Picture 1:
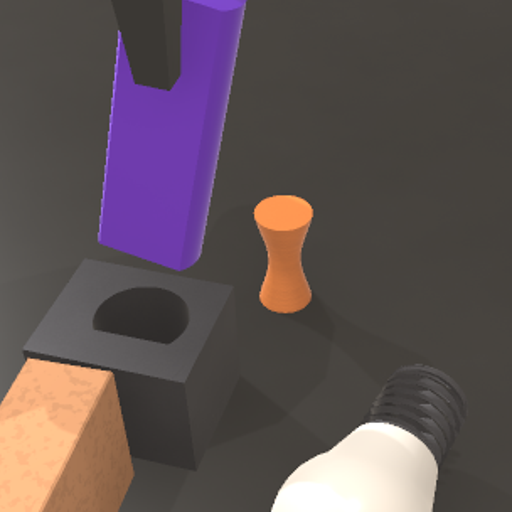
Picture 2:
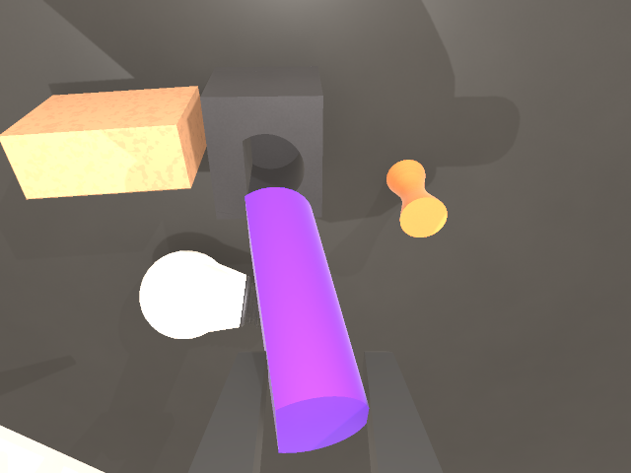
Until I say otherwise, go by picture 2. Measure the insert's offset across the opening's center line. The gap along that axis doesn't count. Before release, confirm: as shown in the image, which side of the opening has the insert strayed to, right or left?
Right
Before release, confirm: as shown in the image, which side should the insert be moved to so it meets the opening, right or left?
Left
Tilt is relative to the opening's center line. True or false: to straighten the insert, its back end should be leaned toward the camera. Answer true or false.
true
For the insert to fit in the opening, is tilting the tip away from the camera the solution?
Yes
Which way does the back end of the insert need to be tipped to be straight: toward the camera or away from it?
The back end needs to be tipped toward the camera.
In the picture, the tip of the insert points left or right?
left
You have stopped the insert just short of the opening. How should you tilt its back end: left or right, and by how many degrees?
Left, 10°
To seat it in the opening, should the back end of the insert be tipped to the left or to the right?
left
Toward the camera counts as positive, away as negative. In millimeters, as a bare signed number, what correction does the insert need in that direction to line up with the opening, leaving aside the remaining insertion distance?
4.9
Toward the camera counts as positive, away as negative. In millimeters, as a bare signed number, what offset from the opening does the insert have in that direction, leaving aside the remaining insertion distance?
-4.9
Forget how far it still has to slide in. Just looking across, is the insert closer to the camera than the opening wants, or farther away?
farther away
